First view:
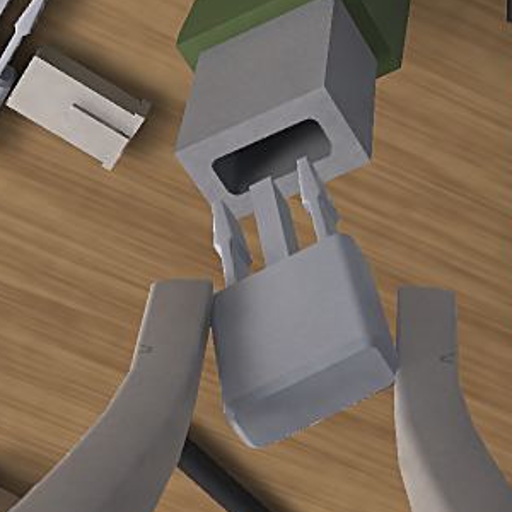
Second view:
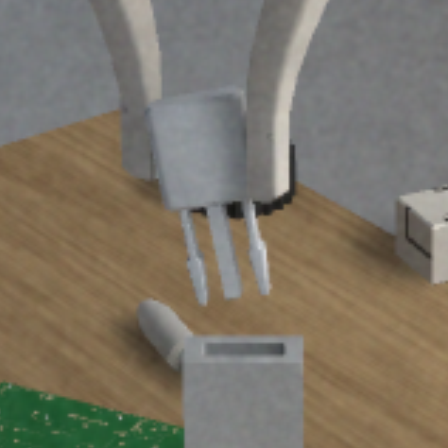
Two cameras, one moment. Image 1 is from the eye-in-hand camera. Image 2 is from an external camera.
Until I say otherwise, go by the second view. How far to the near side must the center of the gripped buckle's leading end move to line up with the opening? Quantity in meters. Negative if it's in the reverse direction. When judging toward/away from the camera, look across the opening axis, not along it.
-0.0016
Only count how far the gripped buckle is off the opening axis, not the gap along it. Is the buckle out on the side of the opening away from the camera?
No
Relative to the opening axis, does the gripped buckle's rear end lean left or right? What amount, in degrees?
Left, 10.7°
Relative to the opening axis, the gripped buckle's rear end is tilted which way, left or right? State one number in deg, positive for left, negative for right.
10.7
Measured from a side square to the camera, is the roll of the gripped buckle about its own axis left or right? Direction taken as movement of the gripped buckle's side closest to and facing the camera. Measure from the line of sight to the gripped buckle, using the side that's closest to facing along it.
Left
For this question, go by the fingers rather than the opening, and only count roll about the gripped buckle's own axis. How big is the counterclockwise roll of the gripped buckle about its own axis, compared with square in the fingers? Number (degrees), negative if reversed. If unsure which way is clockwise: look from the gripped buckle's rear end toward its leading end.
26.4
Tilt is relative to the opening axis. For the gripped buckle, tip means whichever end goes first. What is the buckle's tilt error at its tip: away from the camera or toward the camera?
The tip is off by 5.5° toward the camera.
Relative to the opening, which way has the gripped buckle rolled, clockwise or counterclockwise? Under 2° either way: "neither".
Clockwise
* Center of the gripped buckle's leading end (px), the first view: [268, 193]
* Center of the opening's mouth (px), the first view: [272, 157]
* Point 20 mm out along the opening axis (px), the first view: [259, 237]
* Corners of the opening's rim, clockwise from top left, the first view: [207, 162], [314, 115], [337, 152], [232, 198]
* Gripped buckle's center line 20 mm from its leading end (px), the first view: [287, 279]
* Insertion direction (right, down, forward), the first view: [-0.01, -0.56, 0.83]
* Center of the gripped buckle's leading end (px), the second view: [234, 295]
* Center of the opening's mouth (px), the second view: [243, 349]
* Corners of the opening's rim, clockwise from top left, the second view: [201, 342], [285, 342], [285, 355], [200, 355]
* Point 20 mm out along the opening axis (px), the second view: [242, 260]
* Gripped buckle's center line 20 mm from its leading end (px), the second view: [215, 204]
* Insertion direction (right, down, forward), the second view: [0.04, 0.93, 0.36]
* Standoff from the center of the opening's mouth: 0.0127 m
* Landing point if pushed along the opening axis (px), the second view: [235, 352]
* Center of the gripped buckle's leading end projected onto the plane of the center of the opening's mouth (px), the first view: [276, 144]
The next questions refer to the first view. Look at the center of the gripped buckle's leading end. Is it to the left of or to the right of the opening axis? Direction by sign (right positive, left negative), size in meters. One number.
0.0002
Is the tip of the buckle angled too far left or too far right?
Too far left
